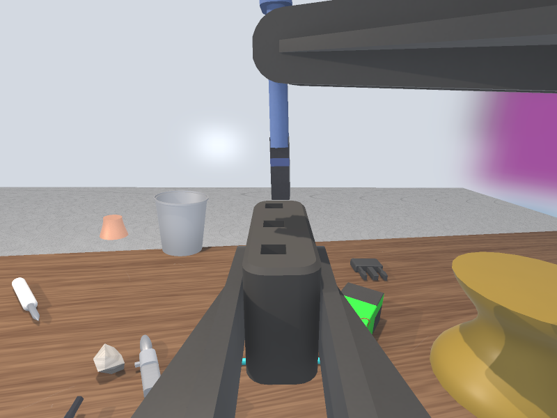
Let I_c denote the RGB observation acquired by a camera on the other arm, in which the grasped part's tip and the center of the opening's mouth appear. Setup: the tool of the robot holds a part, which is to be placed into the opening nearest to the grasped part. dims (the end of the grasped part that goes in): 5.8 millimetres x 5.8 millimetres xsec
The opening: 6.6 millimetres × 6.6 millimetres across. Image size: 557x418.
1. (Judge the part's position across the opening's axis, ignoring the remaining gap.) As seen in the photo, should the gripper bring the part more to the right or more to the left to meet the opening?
It should bring it more to the left.

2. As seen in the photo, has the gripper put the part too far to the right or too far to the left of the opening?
It has put it too far to the right.

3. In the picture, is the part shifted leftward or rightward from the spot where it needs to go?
It's shifted rightward.

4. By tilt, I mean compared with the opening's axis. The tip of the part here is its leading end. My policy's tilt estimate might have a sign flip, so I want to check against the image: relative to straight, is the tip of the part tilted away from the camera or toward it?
The tip is tilted toward the camera.

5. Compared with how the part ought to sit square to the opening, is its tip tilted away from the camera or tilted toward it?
Toward it

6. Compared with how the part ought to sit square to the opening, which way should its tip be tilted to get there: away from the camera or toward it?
Away from the camera

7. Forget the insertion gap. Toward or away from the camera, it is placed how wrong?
Too far away from the camera
